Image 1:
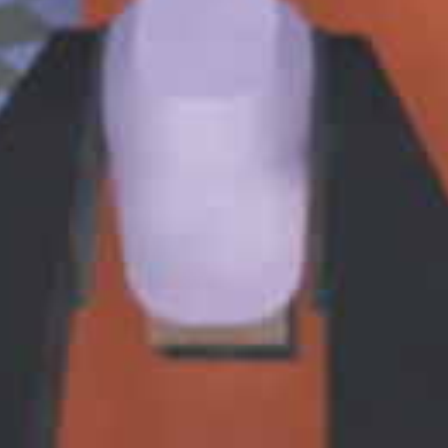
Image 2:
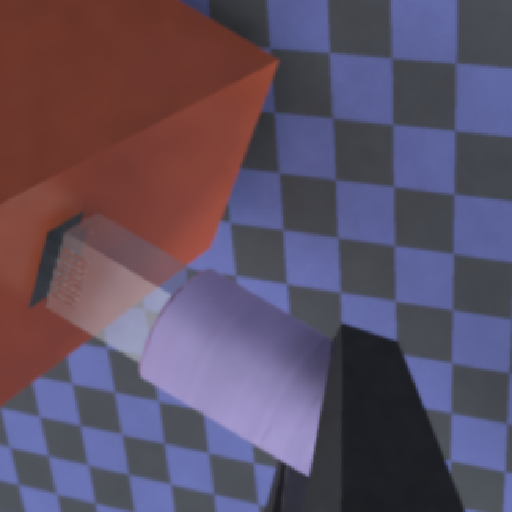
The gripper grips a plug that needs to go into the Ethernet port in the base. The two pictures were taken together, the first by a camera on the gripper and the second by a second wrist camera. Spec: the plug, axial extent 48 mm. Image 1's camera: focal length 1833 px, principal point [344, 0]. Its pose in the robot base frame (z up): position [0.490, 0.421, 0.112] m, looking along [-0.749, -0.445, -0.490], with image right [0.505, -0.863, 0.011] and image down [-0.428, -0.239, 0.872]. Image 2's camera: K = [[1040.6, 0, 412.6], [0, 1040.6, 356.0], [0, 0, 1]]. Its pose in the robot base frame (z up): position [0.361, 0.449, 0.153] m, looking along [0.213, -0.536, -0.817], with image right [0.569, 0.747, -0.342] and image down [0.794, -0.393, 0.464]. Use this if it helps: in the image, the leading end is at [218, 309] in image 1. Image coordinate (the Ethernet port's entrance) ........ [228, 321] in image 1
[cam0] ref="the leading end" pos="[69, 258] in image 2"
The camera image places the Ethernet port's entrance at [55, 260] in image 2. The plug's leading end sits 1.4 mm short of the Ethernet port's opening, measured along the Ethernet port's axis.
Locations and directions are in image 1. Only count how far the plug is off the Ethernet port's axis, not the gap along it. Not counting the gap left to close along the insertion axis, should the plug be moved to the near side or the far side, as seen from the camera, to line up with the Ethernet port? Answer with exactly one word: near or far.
near

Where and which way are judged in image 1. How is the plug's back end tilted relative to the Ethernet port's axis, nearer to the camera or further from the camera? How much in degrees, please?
further, 1°

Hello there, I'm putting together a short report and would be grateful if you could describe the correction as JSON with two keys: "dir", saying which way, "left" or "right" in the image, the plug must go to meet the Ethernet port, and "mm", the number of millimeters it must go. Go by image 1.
{"dir": "right", "mm": 0.8}

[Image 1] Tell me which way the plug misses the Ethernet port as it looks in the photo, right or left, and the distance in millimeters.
Left, 0.8 millimeters

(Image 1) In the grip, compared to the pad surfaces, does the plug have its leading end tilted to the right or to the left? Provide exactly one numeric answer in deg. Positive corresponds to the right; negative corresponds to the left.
0
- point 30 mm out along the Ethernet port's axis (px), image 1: [223, 182]
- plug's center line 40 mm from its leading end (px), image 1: [208, 93]
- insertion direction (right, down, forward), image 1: [-0.04, 0.49, 0.87]
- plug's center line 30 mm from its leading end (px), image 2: [279, 383]
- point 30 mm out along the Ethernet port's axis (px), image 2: [262, 387]
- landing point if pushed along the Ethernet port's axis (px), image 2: [60, 253]
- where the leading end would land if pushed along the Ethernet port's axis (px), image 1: [219, 314]

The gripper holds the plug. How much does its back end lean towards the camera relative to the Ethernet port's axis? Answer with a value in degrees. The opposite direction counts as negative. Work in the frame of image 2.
-1
